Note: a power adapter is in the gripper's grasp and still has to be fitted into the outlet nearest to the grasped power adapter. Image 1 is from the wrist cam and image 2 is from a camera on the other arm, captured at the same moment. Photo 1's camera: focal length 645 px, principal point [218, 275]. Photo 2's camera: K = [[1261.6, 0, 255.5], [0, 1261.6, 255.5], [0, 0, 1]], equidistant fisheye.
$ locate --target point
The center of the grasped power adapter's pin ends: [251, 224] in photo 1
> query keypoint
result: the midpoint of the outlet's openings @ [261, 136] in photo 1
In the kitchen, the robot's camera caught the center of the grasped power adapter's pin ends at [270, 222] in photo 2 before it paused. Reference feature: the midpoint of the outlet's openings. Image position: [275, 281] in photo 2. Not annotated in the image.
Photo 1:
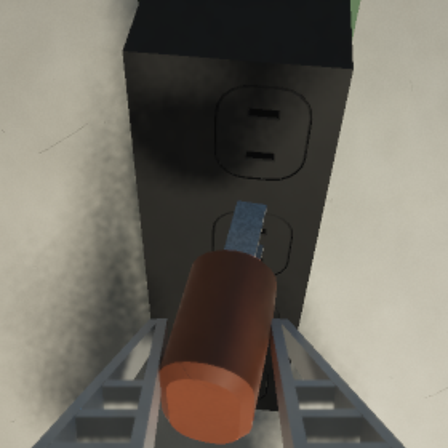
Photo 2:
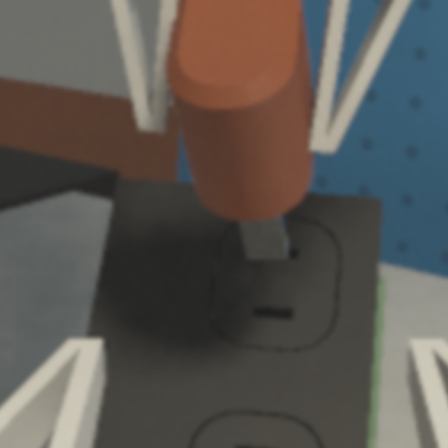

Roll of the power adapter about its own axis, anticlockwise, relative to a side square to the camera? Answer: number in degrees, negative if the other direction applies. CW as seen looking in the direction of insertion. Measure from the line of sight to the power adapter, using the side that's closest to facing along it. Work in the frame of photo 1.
7
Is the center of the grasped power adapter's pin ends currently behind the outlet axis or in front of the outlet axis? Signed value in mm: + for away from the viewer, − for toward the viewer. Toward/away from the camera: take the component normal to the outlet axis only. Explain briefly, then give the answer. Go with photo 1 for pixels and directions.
Photo 1: tip at [251, 224], outlet at [261, 136]
Photo 2: tip at [270, 222], outlet at [275, 281]
Let g be the gap along the axis, d the offset away from photo 1's camera, and s the offset to the right in photo 1
s ≈ -0.4 mm
In photo 1 it looks 19.2 mm out along the axis: 0.63 g + 0.78 d = 19.2
In photo 2 it looks 9.3 mm out along the axis: 0.53 g - 0.85 d - 0.08 s = 9.3
Solving: g = 24.8 mm, d = 4.6 mm
Final answer: 4.6
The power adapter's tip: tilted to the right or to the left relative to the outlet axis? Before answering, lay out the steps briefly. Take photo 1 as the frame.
Tip at [251, 224]
30 mm back along its center line: [223, 336]
If it were straight, that would be at [239, 338]
The difference has a component of 17.0 px to the left
At about 5.21 px/mm, that's 17.0 / 5.21 = 3.3 mm
Its tail end leans asin(3.3 / 30) = 6° that way, so its tip points to the right
Final answer: right
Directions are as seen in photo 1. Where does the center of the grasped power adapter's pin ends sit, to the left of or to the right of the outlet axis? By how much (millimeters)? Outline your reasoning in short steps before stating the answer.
Tip at [251, 224], outlet at [261, 136]
Gap along the axis ≈ 24.9 mm
Pushed straight in, it lands at [258, 150]
Its miss has a component of 1.8 px to the left
Scale that way ≈ 4.14 px/mm
Offset = 1.8 / 4.14 = 0.4 mm
Final answer: left, 0.4 mm
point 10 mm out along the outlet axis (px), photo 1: [258, 164]
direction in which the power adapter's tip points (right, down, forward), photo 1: [0.21, -0.76, 0.61]
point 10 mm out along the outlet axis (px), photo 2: [276, 250]
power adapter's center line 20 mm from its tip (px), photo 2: [256, 144]
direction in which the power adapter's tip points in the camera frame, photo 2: [0.12, 0.55, 0.83]
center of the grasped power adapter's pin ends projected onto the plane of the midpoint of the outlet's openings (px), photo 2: [270, 302]
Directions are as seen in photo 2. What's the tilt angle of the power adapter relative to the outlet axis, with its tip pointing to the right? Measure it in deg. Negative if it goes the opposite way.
6
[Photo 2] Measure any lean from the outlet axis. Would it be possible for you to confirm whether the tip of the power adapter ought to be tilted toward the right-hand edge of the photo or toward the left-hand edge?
It ought to be tilted toward the left-hand edge.
